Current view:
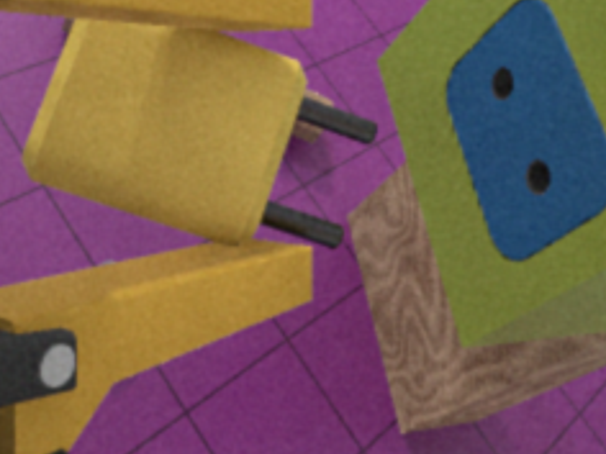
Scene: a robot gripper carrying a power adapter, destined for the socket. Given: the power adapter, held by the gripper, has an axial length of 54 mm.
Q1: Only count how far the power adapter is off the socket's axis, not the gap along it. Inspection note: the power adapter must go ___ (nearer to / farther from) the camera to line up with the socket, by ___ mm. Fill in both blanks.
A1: Nearer to, 12.8 mm

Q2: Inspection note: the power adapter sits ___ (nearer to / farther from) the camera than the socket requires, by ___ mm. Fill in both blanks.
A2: Farther from, 12.8 mm

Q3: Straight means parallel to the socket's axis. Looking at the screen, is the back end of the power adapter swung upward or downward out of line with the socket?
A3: upward

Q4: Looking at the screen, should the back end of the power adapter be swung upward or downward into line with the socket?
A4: downward

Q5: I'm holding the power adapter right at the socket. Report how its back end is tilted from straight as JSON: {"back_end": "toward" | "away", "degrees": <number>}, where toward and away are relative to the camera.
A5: {"back_end": "away", "degrees": 16}

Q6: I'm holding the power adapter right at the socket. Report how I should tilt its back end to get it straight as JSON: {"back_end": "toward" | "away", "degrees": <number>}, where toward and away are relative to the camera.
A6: {"back_end": "toward", "degrees": 16}

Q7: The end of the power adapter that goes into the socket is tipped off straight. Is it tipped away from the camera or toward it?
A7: toward

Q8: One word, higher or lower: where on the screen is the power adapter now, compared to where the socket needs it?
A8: lower

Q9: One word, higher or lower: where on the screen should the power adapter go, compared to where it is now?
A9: higher
